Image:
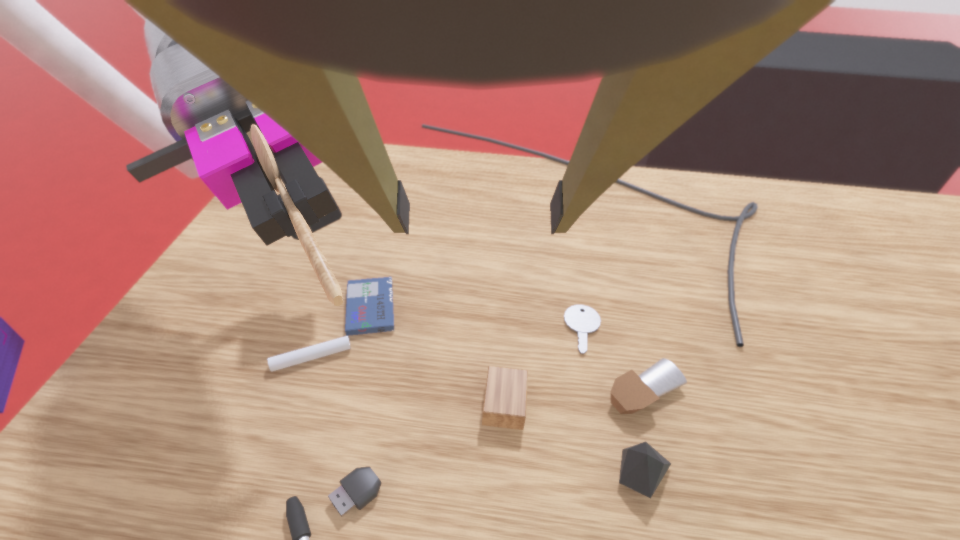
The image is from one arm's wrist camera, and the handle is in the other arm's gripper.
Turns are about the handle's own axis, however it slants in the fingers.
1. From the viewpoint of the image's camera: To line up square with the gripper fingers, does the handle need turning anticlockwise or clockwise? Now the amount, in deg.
Anticlockwise, 14.5 degrees
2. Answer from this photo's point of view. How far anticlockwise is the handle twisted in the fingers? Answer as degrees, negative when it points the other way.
-14.5
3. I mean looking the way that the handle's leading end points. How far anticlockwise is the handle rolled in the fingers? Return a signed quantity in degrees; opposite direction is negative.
14.5
